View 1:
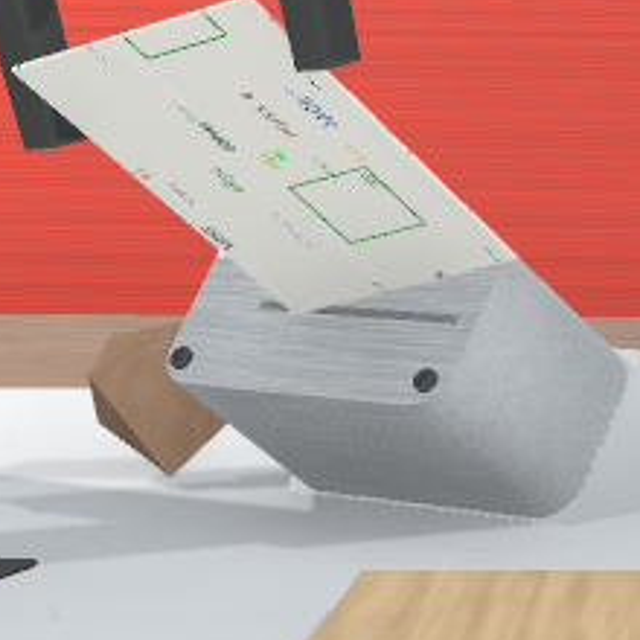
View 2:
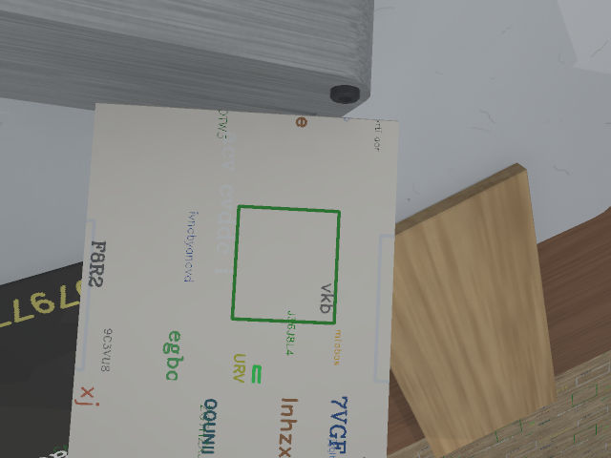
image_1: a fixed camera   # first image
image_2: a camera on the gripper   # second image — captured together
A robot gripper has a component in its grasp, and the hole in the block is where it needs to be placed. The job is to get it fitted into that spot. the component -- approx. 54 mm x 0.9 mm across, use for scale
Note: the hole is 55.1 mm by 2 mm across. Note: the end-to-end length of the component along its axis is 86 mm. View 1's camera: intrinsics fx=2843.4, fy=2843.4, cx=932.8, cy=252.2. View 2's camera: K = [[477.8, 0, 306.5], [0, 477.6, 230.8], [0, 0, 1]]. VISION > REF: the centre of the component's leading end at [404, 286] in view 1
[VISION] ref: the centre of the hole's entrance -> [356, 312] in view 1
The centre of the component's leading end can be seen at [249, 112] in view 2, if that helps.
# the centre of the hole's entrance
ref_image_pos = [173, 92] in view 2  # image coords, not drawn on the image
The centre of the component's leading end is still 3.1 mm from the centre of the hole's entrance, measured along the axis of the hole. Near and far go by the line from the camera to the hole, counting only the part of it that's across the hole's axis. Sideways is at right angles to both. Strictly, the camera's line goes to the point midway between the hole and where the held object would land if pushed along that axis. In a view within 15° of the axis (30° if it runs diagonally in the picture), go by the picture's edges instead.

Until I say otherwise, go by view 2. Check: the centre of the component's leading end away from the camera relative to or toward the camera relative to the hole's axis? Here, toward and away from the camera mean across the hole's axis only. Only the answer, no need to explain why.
toward
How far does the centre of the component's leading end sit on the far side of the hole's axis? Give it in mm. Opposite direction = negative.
-3
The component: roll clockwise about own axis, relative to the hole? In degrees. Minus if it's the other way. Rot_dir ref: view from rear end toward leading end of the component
-17.3
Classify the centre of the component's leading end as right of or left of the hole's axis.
right
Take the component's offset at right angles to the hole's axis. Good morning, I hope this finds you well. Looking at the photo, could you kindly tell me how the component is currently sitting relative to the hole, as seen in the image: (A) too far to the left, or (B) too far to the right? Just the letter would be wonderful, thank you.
B
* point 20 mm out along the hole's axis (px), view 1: [296, 259]
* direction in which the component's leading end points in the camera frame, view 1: [0.44, 0.53, 0.72]
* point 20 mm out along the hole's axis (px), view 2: [165, 202]
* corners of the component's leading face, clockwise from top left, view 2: [103, 102], [391, 120], [390, 121], [105, 104]
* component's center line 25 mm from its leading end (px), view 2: [241, 251]
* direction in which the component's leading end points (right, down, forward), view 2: [0.05, -1.00, 0.06]
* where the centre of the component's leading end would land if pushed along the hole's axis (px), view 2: [250, 95]
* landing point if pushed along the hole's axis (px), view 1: [413, 294]
